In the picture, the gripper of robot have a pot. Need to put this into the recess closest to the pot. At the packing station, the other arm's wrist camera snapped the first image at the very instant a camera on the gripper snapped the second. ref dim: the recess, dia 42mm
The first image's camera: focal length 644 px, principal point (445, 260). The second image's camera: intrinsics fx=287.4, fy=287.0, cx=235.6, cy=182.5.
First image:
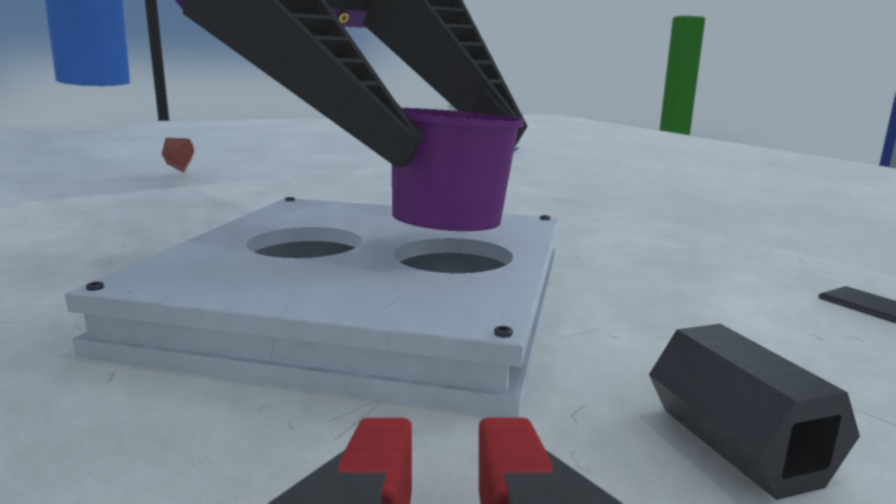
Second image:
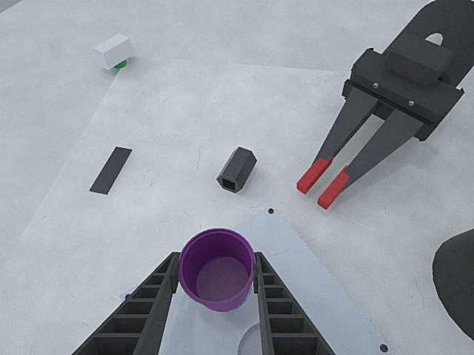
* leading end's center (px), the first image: (446, 218)
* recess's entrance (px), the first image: (453, 254)
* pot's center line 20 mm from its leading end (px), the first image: (451, 161)
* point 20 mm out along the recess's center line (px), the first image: (454, 198)
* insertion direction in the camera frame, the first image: [-0.02, 0.95, 0.30]
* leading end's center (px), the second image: (222, 282)
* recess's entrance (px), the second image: (223, 280)
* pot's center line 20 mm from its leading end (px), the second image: (219, 272)
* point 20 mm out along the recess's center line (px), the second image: (222, 272)
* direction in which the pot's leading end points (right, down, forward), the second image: [0.06, 0.58, 0.81]
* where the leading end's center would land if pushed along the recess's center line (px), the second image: (223, 286)
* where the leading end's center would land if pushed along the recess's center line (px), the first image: (445, 251)
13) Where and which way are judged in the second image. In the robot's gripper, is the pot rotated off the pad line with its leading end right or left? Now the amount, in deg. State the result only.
3.7 degrees right
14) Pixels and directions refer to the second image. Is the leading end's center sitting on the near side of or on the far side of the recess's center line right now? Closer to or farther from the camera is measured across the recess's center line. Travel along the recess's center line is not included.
near side
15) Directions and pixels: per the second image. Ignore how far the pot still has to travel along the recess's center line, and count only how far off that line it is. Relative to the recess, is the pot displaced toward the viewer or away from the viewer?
Toward the viewer
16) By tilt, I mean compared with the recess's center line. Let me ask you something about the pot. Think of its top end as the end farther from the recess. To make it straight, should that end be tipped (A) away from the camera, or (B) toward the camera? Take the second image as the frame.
B
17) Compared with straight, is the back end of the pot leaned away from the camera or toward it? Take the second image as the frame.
Away from the camera
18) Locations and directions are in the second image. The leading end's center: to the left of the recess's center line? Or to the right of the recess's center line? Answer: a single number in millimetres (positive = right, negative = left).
-0.9
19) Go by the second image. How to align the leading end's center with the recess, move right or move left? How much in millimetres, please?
0.9 mm right
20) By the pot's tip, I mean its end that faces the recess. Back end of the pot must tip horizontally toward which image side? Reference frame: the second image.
Right
